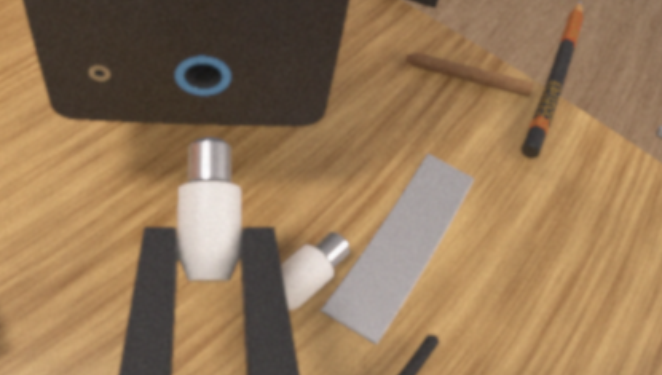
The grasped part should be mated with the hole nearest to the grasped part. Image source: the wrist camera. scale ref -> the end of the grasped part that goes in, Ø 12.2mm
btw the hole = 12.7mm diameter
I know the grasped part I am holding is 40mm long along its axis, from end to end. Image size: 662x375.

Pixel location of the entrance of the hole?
[203, 76]
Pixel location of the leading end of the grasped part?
[209, 142]
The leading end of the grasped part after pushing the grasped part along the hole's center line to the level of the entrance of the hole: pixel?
[212, 69]
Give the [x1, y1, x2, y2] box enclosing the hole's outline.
[183, 62, 222, 89]
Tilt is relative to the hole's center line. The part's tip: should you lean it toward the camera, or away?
away
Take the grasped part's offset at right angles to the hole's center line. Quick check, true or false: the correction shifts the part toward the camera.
False
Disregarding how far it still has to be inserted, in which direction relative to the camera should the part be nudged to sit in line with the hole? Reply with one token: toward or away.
away
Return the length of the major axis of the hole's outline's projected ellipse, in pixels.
39
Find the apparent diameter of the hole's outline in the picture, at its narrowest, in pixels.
27
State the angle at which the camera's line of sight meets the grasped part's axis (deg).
71
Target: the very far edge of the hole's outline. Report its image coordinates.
[202, 89]
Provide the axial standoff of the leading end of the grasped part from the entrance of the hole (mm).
29.0
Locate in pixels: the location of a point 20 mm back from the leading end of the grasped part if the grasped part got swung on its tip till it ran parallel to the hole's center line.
[207, 202]
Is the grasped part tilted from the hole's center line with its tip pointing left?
yes
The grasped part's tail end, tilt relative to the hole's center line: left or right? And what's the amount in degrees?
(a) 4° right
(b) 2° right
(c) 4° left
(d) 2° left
b
